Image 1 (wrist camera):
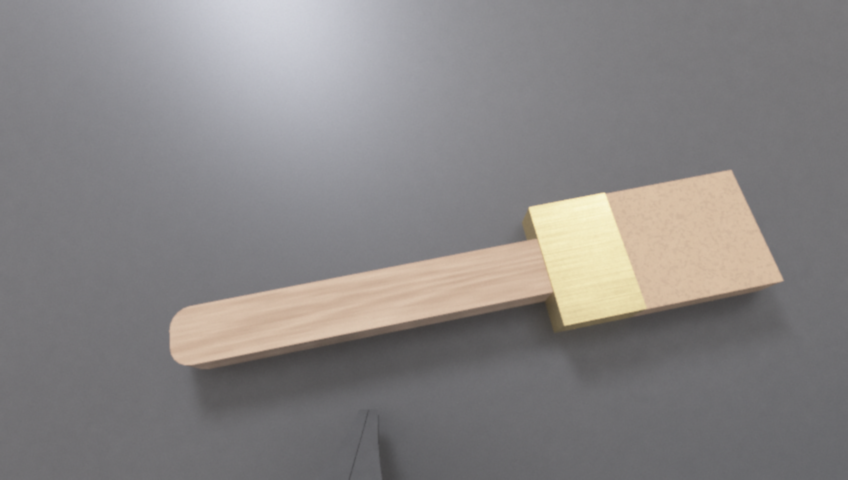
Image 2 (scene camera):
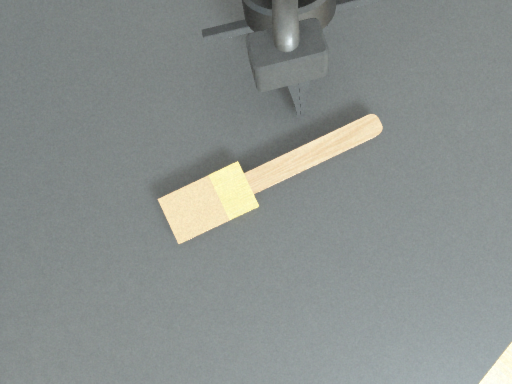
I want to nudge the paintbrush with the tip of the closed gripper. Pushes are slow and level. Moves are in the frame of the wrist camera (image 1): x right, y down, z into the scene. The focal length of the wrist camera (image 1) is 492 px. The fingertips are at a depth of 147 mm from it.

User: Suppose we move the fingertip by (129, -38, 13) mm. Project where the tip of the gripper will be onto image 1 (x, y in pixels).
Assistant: (770, 283)

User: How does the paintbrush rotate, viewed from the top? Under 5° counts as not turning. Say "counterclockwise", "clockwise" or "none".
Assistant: none

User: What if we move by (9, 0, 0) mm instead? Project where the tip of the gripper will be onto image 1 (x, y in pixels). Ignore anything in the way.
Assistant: (397, 415)
